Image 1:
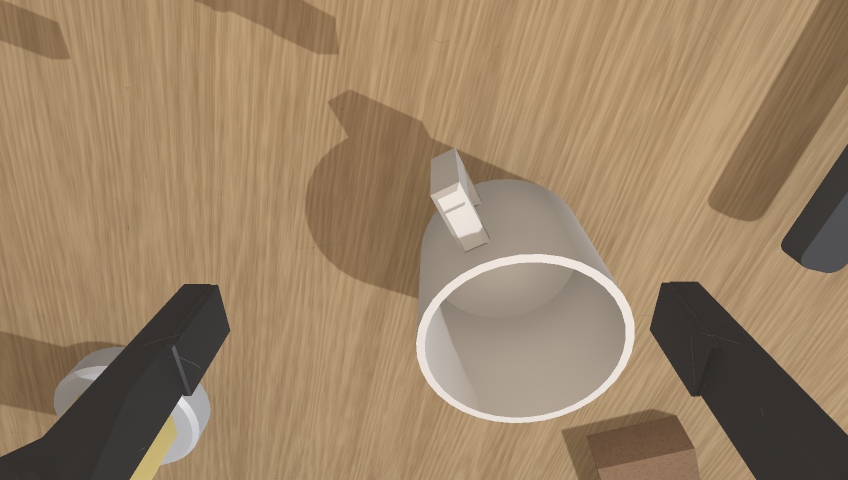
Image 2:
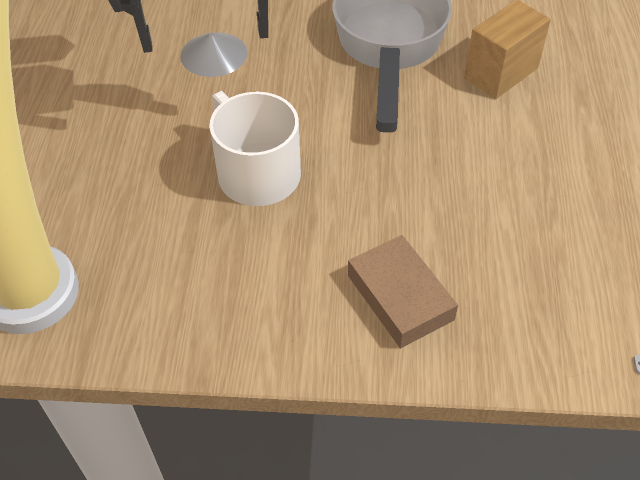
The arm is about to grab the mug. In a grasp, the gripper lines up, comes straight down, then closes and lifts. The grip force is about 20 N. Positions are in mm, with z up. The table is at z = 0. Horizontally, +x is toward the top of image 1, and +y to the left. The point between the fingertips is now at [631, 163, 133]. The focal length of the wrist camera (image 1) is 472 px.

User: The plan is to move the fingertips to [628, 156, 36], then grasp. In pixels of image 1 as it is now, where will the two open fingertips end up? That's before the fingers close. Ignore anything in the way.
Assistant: [331, 178] and [575, 175]

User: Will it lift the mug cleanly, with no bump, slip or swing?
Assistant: Yes.
